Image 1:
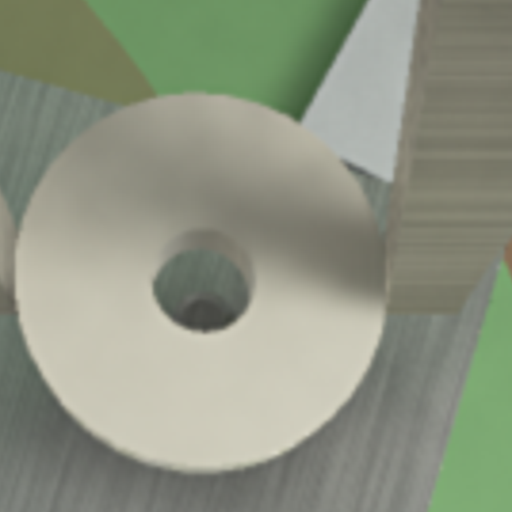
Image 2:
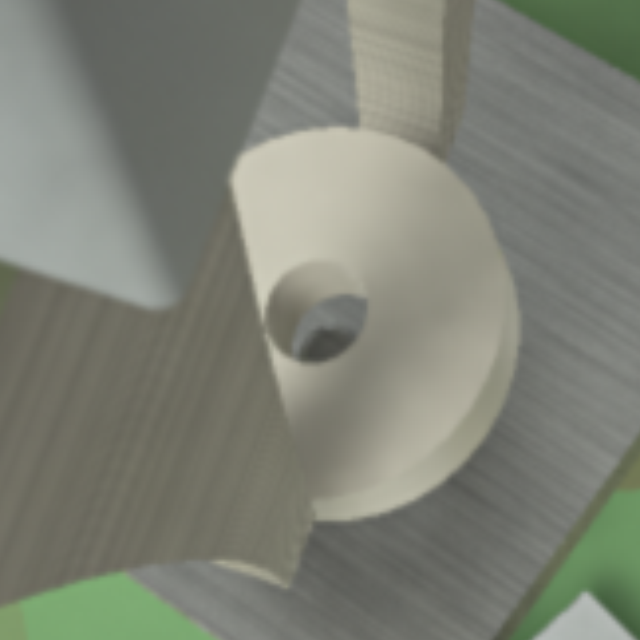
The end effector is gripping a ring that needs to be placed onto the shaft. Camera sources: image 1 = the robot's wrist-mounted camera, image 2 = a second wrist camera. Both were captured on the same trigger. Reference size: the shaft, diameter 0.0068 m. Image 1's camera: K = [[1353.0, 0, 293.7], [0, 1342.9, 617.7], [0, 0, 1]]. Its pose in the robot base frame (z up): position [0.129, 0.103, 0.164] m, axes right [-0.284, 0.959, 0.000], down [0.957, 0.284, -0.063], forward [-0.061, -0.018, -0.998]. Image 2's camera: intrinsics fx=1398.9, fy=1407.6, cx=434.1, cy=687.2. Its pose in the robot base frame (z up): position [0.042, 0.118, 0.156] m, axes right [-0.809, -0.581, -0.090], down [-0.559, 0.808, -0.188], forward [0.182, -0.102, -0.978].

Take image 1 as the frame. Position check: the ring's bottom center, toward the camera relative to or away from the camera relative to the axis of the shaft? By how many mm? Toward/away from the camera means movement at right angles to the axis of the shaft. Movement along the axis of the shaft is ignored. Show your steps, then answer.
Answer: Image 1: bottom at [200, 298], shaft at [202, 320]
Image 2: bottom at [340, 343], shaft at [330, 351]
Let g be the gap along the axis, d the offset away from image 1's camera, and s the offset to the right in image 1
s ≈ 0.3 mm
In image 1 it looks 2.2 mm out along the axis: 0.28 g + 0.96 d = 2.2
In image 2 it looks 0.3 mm out along the axis: 0.44 g - 0.4 d - 0.8 s = 0.3
Solving: g = 2.6 mm, d = 1.5 mm
Final answer: Away, 1.5 mm
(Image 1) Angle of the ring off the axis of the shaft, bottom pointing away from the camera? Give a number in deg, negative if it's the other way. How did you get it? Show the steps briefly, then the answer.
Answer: If it were straight, the ring would be seen about 17° from end-on
It's seen about 11° from end-on
Its top leans 17 - 11 = 6° toward the camera, so its bottom points away from the camera
Final answer: +6
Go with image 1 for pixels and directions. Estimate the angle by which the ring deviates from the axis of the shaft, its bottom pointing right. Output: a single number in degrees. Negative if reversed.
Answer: -5
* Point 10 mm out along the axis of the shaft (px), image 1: [195, 291]
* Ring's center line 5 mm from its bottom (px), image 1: [202, 287]
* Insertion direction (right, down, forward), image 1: [0.00, 0.06, 1.00]
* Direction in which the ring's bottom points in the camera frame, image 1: [-0.11, -0.04, 0.99]
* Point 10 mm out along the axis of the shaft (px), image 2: [312, 304]
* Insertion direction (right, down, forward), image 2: [0.09, 0.19, 0.98]
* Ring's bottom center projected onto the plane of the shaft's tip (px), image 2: [345, 355]
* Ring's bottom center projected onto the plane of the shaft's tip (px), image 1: [202, 305]
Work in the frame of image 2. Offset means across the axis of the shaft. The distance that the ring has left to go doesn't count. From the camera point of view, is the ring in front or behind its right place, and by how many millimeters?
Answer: In front, 1.0 mm
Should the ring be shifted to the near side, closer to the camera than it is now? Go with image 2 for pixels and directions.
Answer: No
